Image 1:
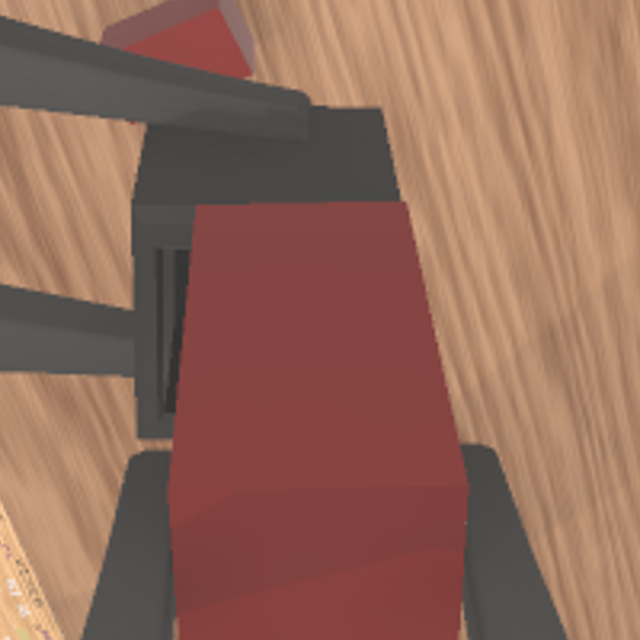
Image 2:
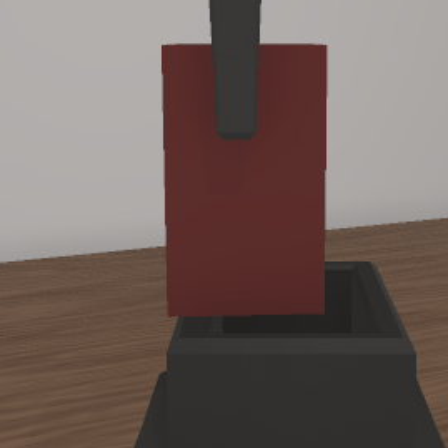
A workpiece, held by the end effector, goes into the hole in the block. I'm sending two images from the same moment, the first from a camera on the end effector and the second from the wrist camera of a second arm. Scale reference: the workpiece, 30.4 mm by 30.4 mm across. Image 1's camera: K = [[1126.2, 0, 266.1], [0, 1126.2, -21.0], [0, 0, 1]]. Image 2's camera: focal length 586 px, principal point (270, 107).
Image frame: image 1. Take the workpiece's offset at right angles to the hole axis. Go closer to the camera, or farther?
Farther.

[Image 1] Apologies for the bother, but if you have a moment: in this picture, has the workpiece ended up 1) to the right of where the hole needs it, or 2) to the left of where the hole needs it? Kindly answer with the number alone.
1

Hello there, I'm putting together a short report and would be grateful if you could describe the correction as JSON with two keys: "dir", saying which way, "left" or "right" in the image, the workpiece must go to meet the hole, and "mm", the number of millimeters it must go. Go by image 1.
{"dir": "left", "mm": 5.9}

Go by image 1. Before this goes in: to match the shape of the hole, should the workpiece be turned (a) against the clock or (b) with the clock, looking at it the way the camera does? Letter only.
b

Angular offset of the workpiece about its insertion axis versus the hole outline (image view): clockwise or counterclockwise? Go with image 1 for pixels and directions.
counterclockwise
